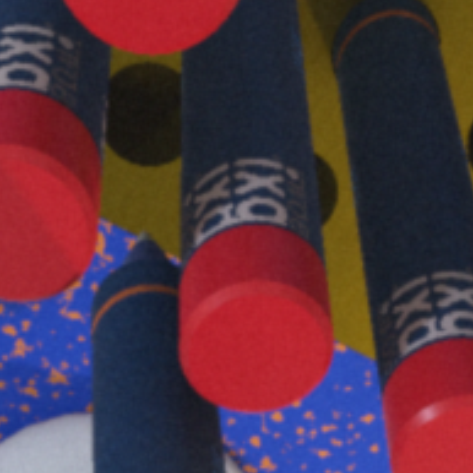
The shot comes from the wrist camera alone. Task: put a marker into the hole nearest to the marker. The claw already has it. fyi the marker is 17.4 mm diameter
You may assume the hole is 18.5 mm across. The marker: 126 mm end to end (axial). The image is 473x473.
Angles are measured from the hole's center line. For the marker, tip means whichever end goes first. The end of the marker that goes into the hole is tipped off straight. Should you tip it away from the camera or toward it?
toward
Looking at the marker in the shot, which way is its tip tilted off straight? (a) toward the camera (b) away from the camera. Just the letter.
b
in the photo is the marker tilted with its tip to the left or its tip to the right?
left
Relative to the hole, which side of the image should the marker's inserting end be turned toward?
Right
